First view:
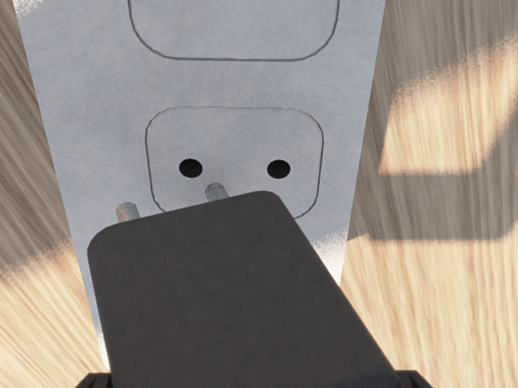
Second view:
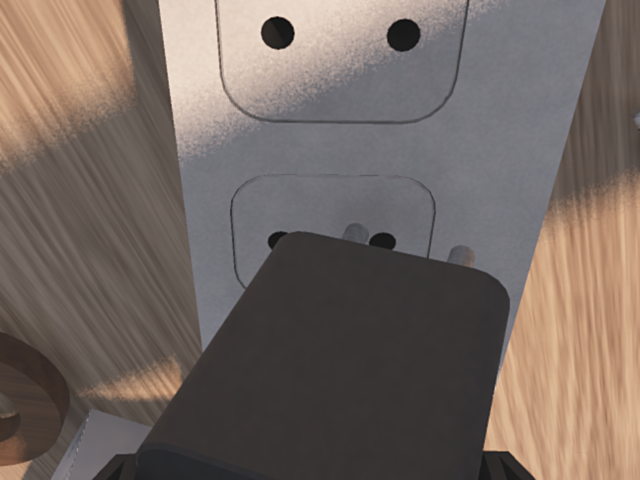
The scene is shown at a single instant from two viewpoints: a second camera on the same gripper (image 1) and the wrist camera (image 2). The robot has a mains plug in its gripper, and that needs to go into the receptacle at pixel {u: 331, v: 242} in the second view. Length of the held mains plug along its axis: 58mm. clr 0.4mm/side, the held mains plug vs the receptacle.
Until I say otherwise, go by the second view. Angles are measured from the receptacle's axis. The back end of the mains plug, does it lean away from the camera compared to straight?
No
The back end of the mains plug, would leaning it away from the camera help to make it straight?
Yes
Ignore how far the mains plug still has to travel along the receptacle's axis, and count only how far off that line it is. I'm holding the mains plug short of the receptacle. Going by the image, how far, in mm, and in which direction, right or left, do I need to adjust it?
14 mm, left
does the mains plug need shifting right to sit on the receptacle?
no
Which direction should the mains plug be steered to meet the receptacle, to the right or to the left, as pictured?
It should be steered to the left.
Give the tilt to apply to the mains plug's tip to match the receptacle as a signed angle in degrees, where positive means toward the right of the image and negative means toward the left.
-20°
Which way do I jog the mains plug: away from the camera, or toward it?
away
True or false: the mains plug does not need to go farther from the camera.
False
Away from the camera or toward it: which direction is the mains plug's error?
Toward the camera.
